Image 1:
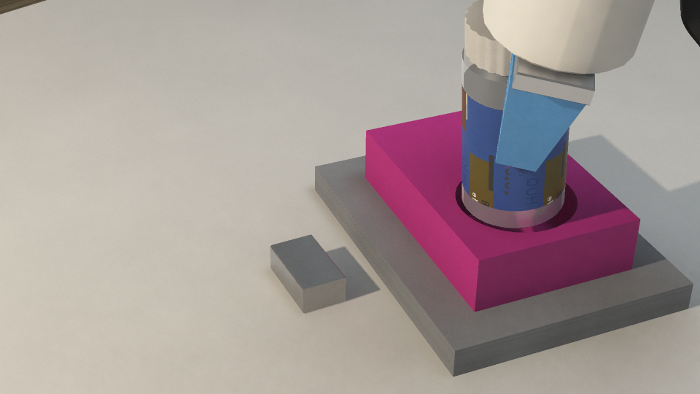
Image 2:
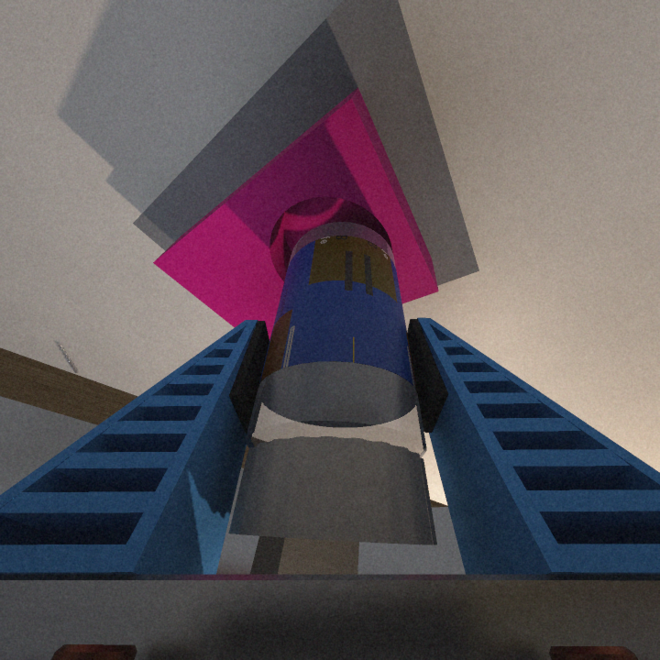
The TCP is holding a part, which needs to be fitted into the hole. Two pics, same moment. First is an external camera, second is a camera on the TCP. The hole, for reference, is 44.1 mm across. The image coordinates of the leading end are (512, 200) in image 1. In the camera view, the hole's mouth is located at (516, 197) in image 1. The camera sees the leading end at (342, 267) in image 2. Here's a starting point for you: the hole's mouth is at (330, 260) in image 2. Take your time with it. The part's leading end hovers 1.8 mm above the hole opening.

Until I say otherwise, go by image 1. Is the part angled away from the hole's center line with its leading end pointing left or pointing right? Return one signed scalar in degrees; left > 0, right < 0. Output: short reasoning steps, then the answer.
Leading end at (512, 200)
10 mm back along its center line: (513, 177)
If it were straight, that would be at (515, 176)
The difference has a component of 1.5 px left
At about 2.86 px/mm, that's 1.5 / 2.86 = 0.5 mm
Its tail end leans asin(0.5 / 10) = 3° that way, so its leading end points right
Final answer: -3
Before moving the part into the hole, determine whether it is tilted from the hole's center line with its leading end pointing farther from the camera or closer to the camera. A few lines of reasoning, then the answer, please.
Leading end at (512, 200)
10 mm back along its center line: (513, 177)
If it were straight, that would be at (515, 176)
The difference has a component of 1.3 px closer to the camera
At about 1.5 px/mm, that's 1.3 / 1.5 = 0.9 mm
Its tail end leans asin(0.9 / 10) = 5° that way, so its leading end points farther from the camera
Final answer: Farther
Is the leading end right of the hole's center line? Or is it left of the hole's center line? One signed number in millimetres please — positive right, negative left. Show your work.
Leading end at (512, 200), hole at (516, 197)
Gap along the axis ≈ 1.8 mm
Pushed straight in, it lands at (512, 204)
Its miss has a component of 3.2 px left
Scale that way ≈ 2.8 px/mm
Offset = 3.2 / 2.8 = 1.1 mm
Final answer: -1.1
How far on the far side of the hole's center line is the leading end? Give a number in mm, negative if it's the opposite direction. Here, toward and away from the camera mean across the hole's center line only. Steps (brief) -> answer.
Image 1: leading end at (512, 200), hole at (516, 197)
Image 2: leading end at (342, 267), hole at (330, 260)
Let g be the gap along the axis, d the offset away from image 1's camera, and s the offset to the right in image 1
s ≈ -1.1 mm
In image 1 it looks -1.0 mm out along the axis: 0.84 g + 0.54 d = -1.0
In image 2 it looks 4.7 mm across the axis (right is positive): -0.97 d - 0.23 s = 4.7
Solving: g = 1.8 mm, d = -4.6 mm
Final answer: -4.6
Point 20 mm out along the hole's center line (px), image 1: (521, 150)
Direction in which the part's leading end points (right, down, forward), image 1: [0.06, 0.79, 0.61]
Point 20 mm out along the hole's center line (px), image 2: (320, 297)
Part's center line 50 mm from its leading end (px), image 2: (337, 402)
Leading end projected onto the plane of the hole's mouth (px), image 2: (342, 264)
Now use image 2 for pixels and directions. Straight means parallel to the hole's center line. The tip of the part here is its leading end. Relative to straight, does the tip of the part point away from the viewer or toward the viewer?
toward
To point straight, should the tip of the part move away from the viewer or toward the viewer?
away
